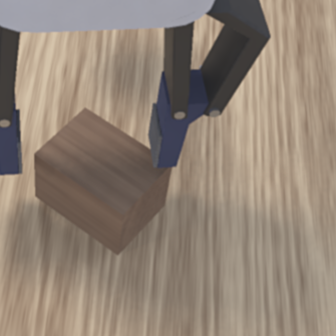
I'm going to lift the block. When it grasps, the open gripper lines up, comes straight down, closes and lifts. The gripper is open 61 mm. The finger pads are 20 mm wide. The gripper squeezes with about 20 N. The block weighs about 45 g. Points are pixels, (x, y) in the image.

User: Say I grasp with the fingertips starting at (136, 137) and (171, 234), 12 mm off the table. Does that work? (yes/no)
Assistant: no
